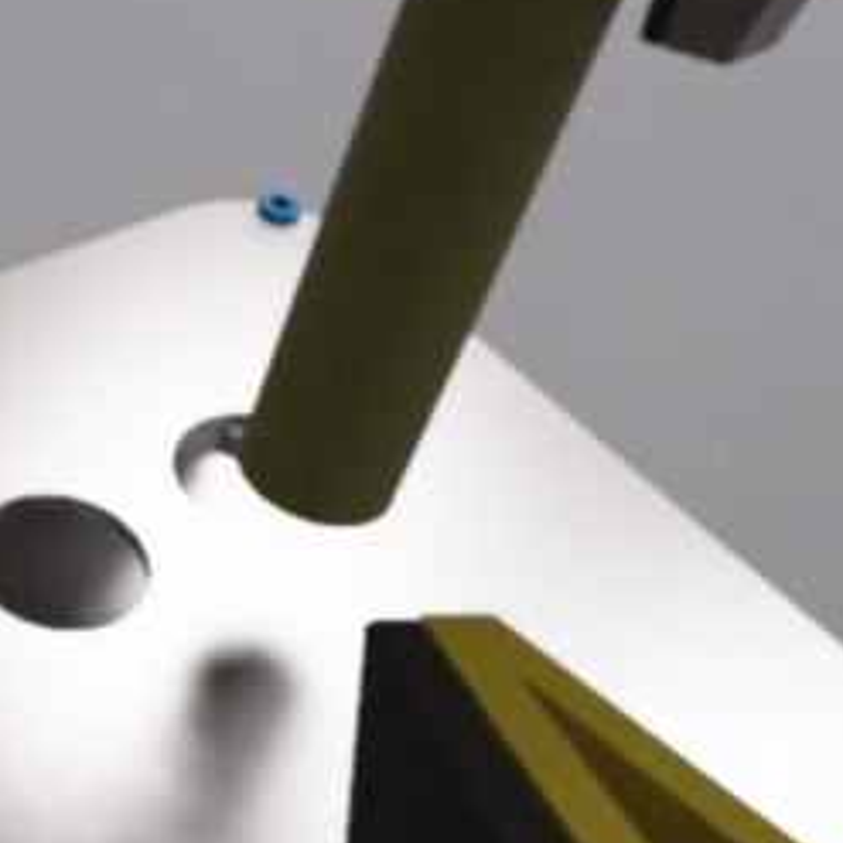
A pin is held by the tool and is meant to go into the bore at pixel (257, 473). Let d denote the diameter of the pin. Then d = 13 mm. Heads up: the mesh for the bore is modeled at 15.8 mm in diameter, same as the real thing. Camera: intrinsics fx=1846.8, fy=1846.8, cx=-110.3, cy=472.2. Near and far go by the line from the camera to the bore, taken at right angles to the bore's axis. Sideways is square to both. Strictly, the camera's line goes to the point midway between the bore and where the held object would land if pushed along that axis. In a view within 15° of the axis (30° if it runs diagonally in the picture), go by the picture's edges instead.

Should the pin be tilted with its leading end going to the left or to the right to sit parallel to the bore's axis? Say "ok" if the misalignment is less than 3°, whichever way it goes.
ok
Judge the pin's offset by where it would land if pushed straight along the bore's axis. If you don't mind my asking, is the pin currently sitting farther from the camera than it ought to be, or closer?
closer
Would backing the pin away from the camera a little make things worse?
No
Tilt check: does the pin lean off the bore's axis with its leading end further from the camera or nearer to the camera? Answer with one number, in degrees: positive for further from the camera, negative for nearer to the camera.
-7
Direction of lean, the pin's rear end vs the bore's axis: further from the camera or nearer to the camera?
further
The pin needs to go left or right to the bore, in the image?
Left
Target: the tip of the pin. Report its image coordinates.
(314, 473)
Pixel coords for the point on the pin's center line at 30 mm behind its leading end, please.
(448, 147)
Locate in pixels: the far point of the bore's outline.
(277, 418)
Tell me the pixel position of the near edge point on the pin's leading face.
(299, 521)
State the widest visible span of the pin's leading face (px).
167 px
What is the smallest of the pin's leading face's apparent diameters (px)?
96 px
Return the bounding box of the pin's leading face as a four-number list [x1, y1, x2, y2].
[235, 421, 394, 529]
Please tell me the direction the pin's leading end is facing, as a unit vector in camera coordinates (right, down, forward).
[-0.16, 0.75, 0.64]
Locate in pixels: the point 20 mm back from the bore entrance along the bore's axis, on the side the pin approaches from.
(314, 303)
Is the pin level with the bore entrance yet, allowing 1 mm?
no
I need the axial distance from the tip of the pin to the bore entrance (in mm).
13 mm
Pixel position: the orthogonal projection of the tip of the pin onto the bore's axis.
(293, 365)
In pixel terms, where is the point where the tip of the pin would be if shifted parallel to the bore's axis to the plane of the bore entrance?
(275, 581)
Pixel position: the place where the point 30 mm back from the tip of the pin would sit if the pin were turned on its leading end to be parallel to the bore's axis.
(427, 167)
